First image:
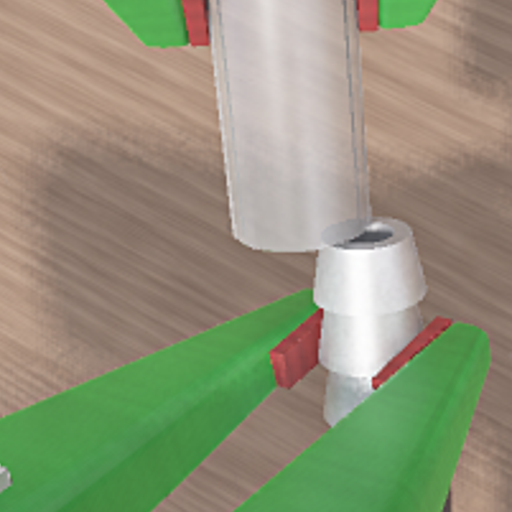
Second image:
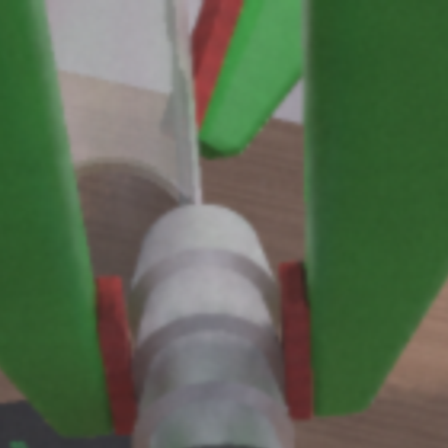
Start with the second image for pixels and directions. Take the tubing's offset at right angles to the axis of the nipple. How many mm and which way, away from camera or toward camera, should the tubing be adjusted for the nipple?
1.7 mm away from the camera.
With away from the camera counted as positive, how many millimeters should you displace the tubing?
1.7 mm
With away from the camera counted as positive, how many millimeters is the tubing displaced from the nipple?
-1.7 mm
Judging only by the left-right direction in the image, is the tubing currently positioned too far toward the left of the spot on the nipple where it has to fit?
Yes
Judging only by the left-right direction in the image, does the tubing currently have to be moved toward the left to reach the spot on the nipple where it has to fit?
No
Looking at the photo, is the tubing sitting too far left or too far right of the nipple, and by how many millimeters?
Too far left, 7.4 mm
